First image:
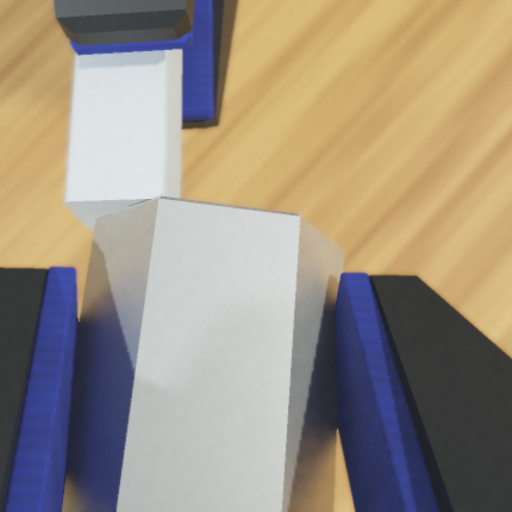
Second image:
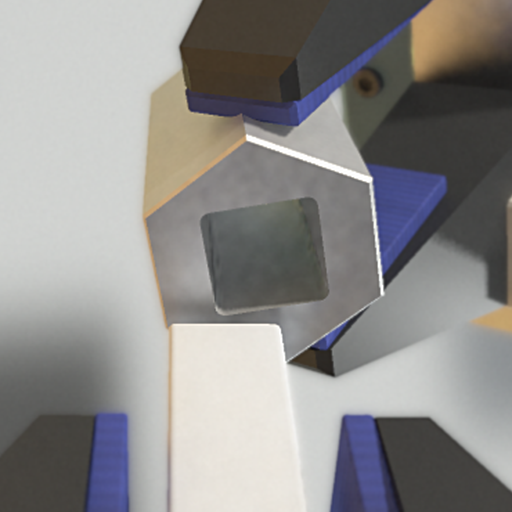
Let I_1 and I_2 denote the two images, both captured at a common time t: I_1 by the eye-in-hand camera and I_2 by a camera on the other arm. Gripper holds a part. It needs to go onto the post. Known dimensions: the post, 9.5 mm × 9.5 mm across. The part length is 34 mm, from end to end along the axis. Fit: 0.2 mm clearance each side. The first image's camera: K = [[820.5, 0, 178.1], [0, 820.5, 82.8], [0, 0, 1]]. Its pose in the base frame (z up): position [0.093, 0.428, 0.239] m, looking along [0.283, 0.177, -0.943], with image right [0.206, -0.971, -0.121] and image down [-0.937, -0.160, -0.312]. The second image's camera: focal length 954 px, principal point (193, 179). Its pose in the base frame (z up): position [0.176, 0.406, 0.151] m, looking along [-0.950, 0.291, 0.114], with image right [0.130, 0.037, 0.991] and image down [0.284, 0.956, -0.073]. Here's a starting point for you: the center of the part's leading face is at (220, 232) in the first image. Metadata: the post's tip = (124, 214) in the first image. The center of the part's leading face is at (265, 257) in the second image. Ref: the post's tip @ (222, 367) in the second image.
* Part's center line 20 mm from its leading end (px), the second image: (248, 169)
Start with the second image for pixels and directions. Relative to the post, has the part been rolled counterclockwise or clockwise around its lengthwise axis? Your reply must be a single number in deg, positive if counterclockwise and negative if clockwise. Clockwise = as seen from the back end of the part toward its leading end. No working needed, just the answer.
-10.7
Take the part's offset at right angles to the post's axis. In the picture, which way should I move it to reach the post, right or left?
left
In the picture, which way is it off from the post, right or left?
right
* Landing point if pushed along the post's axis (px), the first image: (219, 200)
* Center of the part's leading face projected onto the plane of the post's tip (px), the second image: (268, 277)
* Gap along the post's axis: 2.9 mm
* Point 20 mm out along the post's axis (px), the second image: (214, 242)
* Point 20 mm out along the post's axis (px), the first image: (115, 442)
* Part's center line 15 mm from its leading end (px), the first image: (201, 413)
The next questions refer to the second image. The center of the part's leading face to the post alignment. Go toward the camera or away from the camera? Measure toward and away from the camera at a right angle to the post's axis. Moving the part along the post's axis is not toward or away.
Away
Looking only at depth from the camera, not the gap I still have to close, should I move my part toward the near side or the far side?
Toward the far side.
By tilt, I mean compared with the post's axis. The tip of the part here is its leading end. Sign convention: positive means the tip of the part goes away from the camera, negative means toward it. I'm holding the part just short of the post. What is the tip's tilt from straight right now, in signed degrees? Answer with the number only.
-6.3
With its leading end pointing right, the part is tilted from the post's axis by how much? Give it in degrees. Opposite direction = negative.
1.0
